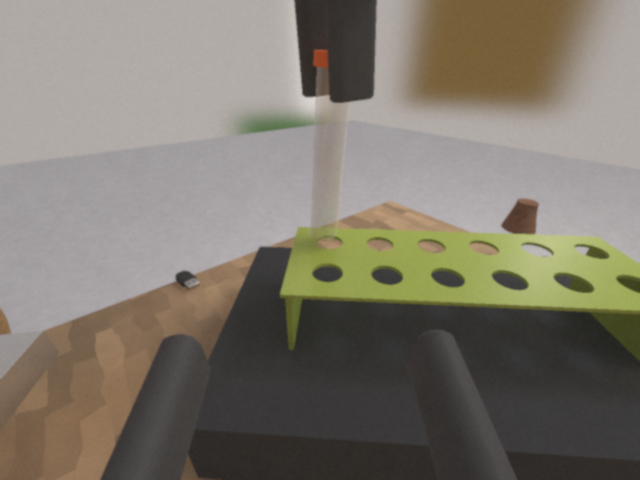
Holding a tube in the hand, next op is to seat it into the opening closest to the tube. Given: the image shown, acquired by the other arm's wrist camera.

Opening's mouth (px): (329, 242)
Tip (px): (323, 234)
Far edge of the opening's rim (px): (329, 235)
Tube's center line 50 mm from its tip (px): (328, 164)
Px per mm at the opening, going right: 1.4
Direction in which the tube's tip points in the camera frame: [-0.05, 0.83, 0.55]
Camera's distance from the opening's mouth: 20.6 cm
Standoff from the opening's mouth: 7.0 mm
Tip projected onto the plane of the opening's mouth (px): (323, 242)
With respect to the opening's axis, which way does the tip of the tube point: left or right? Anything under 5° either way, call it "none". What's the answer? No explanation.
none
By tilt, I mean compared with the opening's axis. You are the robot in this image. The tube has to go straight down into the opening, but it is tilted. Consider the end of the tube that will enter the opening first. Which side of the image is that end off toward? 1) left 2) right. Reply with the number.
1
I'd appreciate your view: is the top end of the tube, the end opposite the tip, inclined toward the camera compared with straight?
Yes
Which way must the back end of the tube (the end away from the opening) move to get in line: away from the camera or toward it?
Away from the camera
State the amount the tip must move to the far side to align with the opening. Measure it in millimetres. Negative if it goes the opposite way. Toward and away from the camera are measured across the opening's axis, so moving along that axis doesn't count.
+1.4
